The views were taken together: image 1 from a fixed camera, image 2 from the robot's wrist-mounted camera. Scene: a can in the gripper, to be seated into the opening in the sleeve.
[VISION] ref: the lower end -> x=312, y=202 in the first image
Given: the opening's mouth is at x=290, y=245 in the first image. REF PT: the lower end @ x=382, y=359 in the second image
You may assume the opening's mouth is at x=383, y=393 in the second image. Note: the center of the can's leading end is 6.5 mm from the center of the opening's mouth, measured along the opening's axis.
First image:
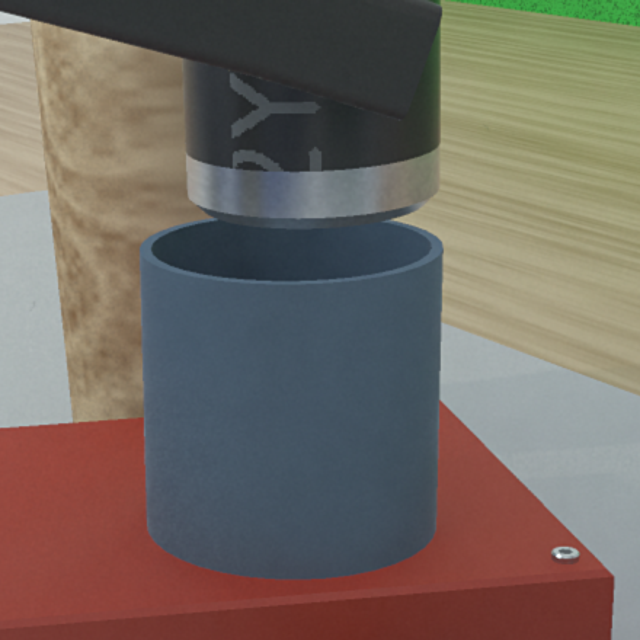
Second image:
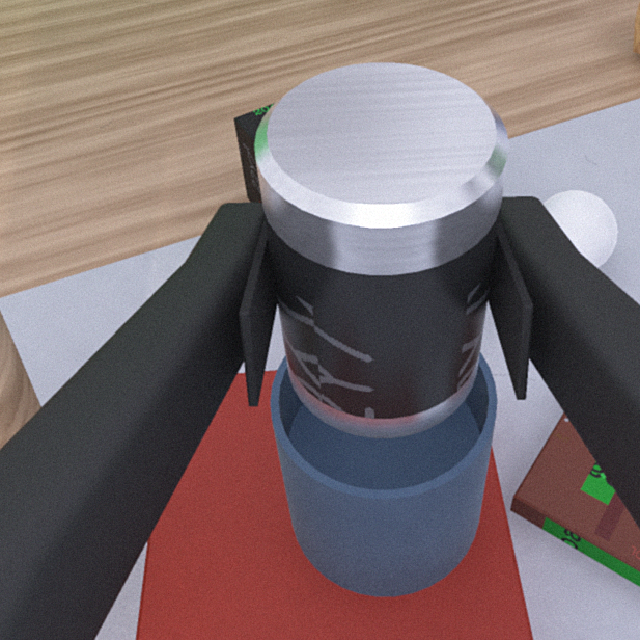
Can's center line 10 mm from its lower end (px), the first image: x=311, y=136
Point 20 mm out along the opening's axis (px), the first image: x=290, y=113
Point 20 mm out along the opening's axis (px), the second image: x=382, y=330
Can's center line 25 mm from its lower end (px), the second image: x=382, y=275
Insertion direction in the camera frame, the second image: [0.01, 0.71, 0.70]
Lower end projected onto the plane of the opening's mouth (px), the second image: x=383, y=378
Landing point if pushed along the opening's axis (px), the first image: x=312, y=244

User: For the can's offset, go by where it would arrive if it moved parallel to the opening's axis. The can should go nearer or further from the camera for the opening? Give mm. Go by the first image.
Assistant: Nearer, 0.6 mm.

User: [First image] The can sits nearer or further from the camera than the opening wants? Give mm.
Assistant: Further, 0.6 mm.

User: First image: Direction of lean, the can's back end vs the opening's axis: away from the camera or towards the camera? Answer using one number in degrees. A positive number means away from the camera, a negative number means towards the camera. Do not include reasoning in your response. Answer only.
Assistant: -1

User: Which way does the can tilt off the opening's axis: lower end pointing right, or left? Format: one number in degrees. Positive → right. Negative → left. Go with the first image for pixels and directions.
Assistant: +1

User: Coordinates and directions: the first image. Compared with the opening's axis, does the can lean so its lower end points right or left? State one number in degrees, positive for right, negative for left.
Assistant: +1

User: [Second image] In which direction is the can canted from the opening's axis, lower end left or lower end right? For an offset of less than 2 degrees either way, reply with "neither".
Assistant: neither
